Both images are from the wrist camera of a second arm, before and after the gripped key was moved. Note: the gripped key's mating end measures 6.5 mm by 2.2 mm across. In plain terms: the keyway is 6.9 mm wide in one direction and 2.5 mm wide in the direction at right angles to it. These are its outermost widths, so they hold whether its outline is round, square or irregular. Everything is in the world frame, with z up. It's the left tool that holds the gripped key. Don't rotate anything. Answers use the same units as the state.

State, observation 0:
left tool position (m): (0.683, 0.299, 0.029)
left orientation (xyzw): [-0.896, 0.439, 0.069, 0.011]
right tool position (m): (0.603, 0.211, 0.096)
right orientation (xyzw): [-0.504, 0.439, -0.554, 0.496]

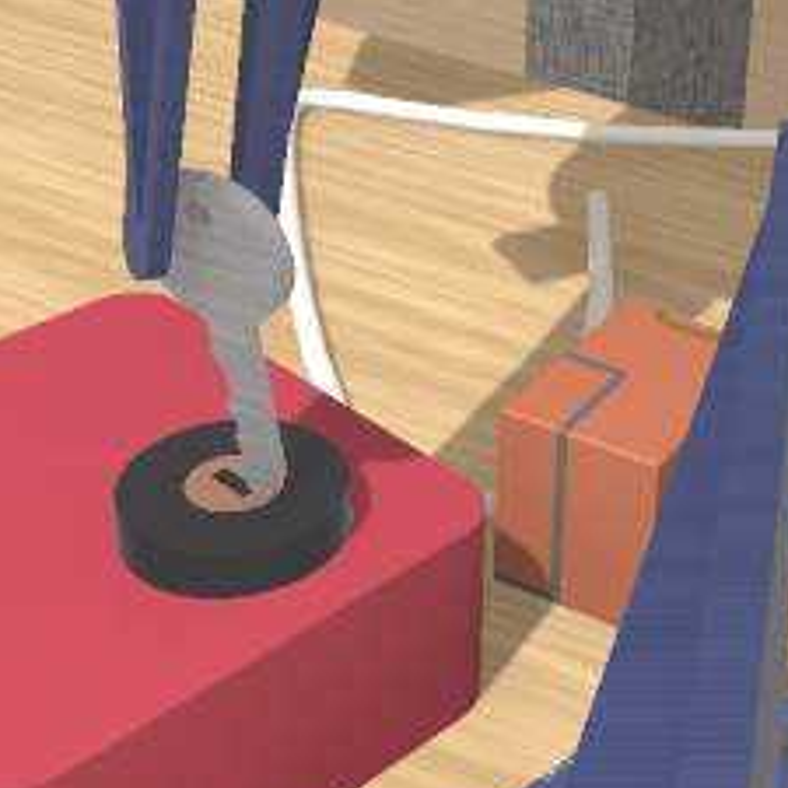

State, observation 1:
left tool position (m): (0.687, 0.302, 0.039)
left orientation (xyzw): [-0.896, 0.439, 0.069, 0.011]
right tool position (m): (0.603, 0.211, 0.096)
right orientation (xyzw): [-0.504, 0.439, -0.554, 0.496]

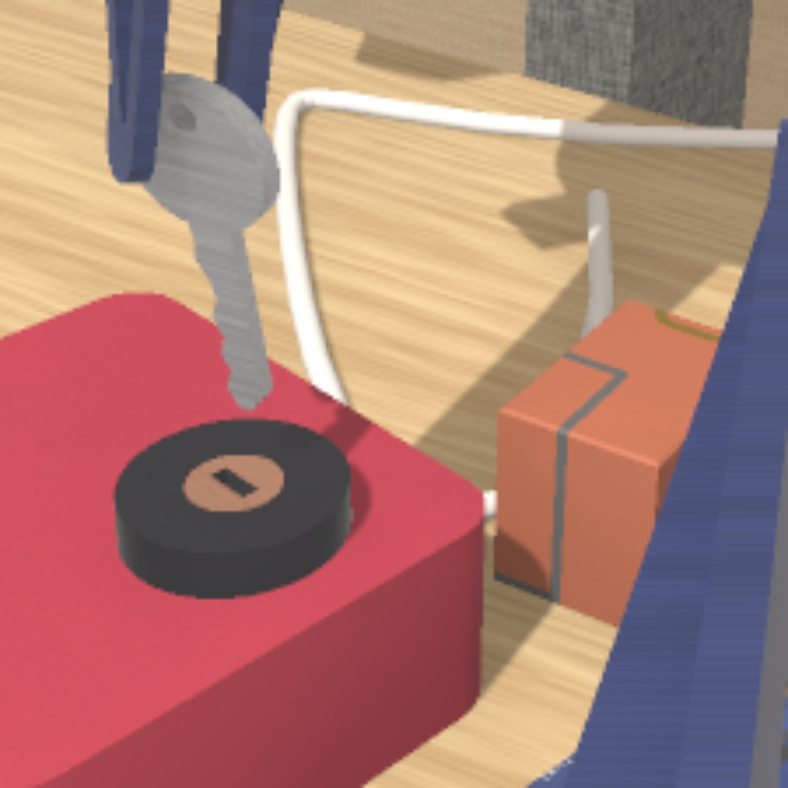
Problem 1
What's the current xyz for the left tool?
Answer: (0.687, 0.302, 0.039)
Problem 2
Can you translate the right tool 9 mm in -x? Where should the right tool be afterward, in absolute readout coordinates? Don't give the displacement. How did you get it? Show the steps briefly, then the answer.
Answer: Now at (0.603, 0.211, 0.096)
Move by (-0.009, 0.000, 0.000)
x: 0.603 - 0.009 = 0.594
y: 0.211 + 0.000 = 0.211
z: 0.096 + 0.000 = 0.096
=> (0.594, 0.211, 0.096)
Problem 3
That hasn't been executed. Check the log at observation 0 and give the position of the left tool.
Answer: (0.683, 0.299, 0.029)
